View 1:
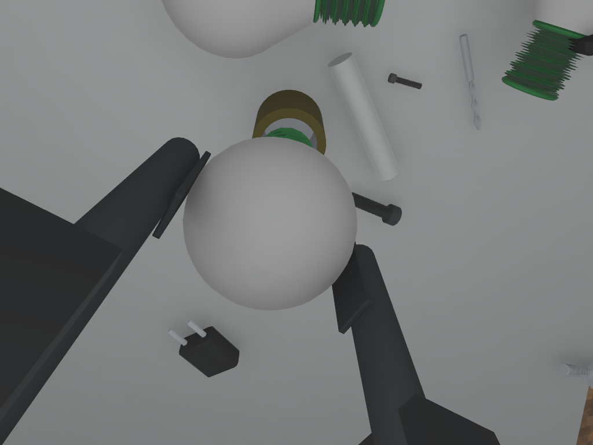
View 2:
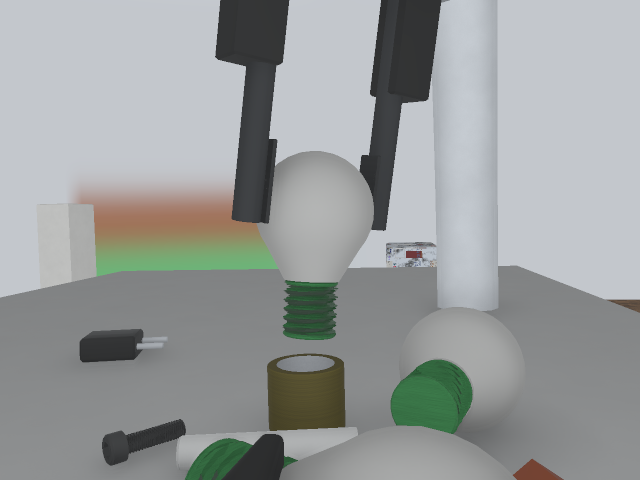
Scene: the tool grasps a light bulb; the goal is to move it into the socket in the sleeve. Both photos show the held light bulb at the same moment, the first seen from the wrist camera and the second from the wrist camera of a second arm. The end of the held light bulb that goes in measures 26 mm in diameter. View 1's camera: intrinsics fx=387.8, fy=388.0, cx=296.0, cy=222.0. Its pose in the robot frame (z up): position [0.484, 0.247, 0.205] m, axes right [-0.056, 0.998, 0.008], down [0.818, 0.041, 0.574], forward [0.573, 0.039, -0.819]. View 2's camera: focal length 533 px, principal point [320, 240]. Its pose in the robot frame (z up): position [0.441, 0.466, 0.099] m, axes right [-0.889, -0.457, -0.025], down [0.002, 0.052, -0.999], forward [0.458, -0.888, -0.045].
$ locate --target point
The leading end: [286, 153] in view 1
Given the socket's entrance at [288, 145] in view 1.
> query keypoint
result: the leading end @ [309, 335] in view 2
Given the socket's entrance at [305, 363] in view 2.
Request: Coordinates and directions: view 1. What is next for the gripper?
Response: Tilt the light bulb's rear end 4° right and 2° away from the camera, pivoting on its leading end. Move the light bulb 1 mm right and 2 mm away from the camera. Then slide it straight in.
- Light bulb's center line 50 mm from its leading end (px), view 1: [274, 209]
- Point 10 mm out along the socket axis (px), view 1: [288, 154]
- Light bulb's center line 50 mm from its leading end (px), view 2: [313, 229]
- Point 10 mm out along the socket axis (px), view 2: [305, 342]
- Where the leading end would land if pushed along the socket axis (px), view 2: [309, 363]
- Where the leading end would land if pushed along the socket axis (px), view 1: [286, 142]
